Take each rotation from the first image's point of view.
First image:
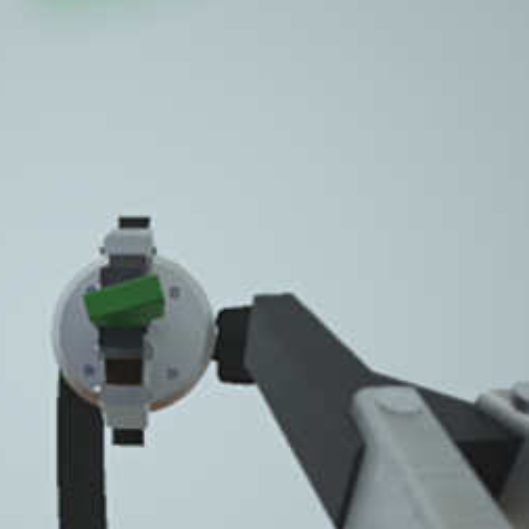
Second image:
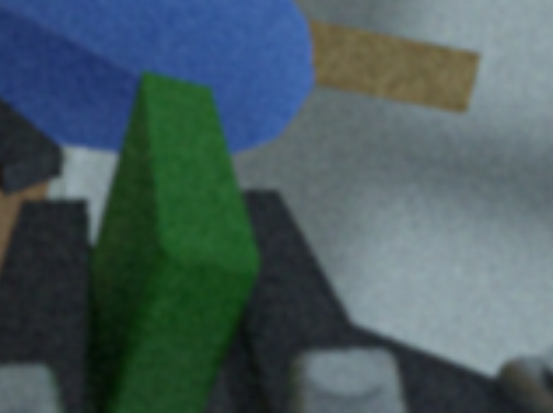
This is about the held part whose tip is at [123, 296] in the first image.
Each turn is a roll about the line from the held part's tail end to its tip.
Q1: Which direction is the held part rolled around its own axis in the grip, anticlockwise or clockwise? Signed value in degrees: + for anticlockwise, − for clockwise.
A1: 17
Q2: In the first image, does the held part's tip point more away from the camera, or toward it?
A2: Toward
